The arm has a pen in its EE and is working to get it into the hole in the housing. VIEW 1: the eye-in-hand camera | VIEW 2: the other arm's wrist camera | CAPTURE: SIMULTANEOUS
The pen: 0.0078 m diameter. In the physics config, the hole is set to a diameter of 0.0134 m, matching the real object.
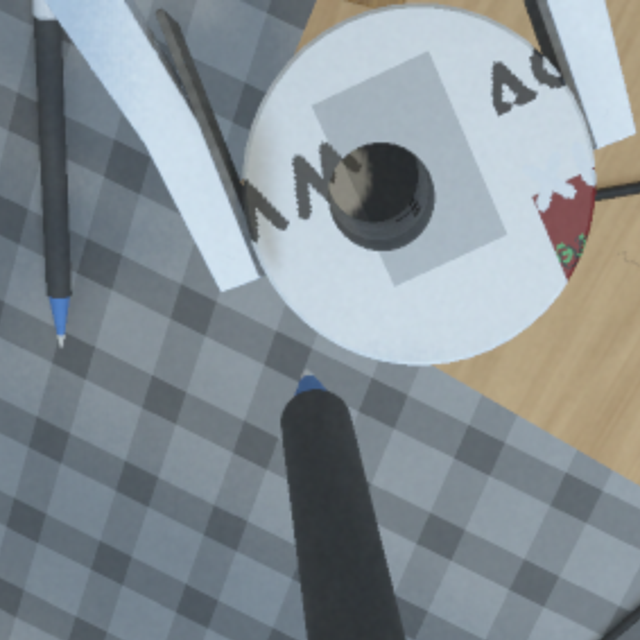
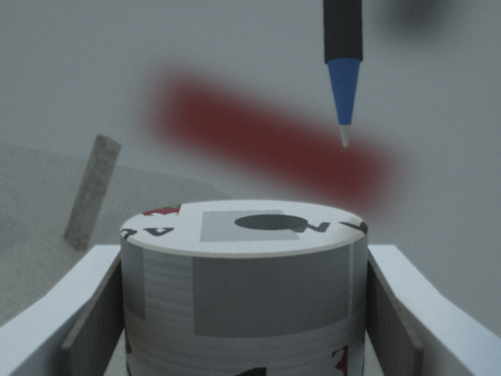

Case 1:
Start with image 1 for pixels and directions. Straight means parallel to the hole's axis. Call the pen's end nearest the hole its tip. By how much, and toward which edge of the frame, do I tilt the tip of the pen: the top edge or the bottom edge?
7° toward the bottom edge

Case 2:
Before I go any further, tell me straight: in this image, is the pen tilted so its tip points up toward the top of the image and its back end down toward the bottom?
Yes

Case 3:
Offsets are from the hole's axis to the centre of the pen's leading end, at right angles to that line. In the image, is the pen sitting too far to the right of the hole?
No

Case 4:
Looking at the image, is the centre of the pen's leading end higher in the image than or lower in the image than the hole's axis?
Lower

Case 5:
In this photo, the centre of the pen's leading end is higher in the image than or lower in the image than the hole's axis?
Lower
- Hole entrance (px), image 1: (381, 197)
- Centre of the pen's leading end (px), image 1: (306, 372)
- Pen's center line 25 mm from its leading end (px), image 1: (320, 447)
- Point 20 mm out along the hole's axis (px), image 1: (388, 213)
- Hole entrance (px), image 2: (271, 221)
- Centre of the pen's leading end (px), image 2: (345, 146)
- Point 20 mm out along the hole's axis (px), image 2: (270, 109)
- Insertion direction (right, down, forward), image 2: [0.01, 0.99, 0.15]
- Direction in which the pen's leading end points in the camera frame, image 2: [0.02, 1.00, 0.01]
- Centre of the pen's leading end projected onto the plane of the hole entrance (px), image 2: (344, 205)
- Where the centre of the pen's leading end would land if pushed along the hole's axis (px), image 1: (307, 353)
